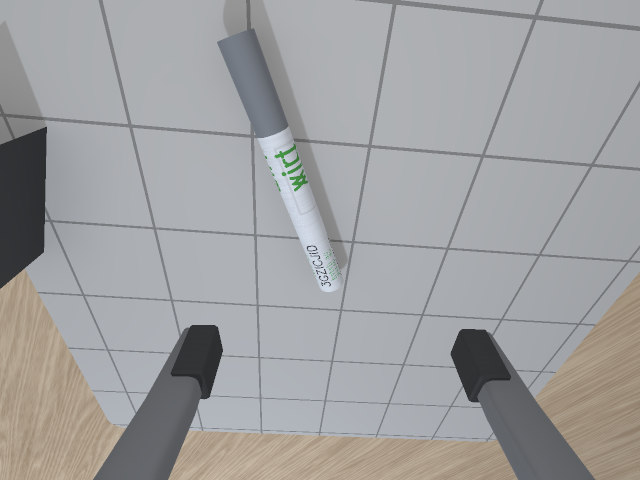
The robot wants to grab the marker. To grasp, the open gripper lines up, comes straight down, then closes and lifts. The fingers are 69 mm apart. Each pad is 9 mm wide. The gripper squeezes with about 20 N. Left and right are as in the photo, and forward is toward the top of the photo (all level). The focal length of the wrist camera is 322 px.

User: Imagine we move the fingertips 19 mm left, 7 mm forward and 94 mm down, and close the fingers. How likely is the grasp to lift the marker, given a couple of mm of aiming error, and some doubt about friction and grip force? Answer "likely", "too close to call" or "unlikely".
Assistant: too close to call
